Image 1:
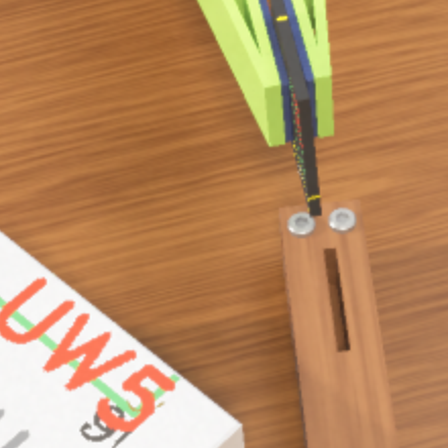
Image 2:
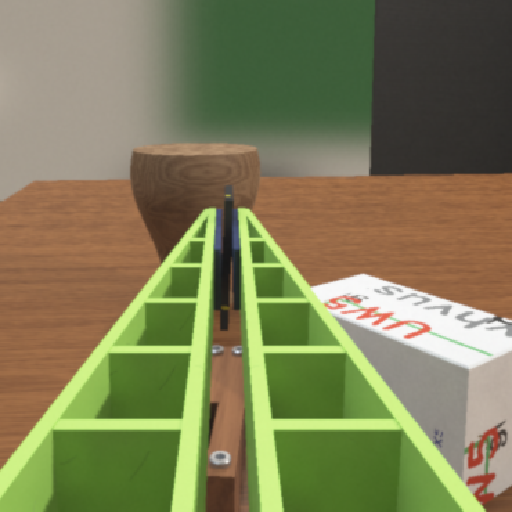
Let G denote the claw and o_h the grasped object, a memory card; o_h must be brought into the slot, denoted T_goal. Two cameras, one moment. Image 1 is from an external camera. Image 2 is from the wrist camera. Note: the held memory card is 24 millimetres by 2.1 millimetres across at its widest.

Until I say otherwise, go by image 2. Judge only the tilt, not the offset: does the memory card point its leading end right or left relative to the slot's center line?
left
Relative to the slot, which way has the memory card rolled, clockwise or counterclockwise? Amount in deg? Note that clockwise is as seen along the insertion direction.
counterclockwise, 5 degrees
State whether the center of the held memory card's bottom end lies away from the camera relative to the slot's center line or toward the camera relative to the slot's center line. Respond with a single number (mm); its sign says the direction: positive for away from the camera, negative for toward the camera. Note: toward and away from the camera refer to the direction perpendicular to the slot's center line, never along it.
-6
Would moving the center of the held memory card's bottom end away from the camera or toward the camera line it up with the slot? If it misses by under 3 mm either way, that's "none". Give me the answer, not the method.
away
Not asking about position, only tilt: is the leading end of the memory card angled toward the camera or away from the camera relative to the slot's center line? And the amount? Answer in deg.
toward, 1 degree
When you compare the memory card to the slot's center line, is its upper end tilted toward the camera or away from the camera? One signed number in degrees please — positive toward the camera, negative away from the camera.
-1
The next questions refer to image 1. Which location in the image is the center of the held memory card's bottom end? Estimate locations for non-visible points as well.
[302, 164]
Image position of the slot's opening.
[336, 297]
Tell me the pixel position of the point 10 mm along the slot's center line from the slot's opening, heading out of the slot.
[336, 267]
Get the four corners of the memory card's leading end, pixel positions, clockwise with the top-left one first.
[284, 114], [295, 112], [322, 215], [310, 218]
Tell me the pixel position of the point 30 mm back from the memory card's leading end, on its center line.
[289, 52]
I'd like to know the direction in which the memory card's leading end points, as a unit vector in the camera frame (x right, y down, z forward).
[0.13, 0.54, 0.83]
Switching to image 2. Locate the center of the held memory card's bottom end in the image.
[224, 314]
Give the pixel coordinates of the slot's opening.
[209, 423]
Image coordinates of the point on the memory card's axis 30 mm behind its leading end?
[228, 199]
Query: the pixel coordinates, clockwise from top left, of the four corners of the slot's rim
[210, 401], [218, 402], [208, 448], [198, 448]
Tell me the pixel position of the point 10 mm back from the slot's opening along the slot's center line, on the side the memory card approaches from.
[209, 389]
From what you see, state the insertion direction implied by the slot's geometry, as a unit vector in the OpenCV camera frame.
[0.00, 0.99, 0.15]
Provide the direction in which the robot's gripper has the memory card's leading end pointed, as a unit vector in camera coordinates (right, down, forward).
[-0.04, 0.99, 0.13]
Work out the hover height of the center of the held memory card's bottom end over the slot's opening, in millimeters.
34 mm
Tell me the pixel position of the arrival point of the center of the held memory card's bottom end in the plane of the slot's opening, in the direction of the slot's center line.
[224, 436]
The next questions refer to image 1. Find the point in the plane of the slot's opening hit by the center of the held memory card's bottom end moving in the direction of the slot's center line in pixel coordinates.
[308, 275]
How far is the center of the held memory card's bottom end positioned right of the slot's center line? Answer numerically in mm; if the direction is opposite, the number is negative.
-5
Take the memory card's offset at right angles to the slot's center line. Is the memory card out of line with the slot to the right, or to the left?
left
